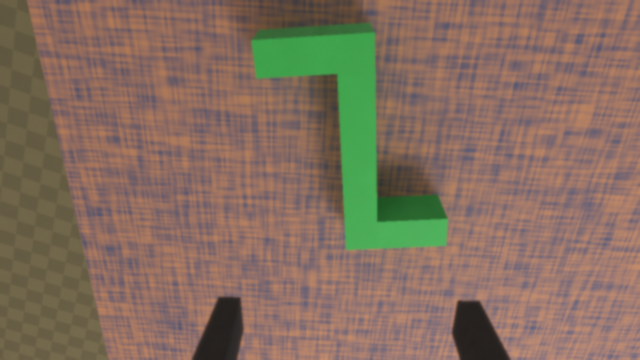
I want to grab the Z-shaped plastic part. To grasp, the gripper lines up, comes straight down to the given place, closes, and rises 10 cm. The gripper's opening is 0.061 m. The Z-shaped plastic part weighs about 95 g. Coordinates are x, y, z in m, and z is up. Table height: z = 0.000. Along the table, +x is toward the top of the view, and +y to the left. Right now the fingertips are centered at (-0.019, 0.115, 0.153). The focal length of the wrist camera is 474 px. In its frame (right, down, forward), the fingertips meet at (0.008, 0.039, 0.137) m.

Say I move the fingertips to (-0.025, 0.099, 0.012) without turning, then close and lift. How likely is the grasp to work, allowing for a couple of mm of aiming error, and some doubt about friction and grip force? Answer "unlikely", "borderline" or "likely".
likely

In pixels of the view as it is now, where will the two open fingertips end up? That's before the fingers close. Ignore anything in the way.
(313, 143) and (423, 144)

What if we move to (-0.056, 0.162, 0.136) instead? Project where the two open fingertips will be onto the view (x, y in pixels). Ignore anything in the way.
(128, 356) and (297, 359)
